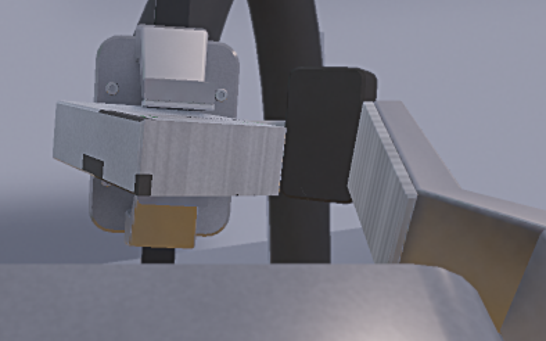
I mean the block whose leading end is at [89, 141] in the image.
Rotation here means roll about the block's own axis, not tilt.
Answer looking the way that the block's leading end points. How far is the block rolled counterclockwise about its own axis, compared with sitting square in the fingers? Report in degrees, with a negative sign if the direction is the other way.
+4

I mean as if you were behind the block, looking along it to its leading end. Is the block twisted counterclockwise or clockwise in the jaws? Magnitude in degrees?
Counterclockwise, 4 degrees

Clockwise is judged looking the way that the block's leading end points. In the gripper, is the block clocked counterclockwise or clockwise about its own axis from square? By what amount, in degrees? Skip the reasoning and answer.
Counterclockwise, 4 degrees

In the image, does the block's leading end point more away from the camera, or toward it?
Toward
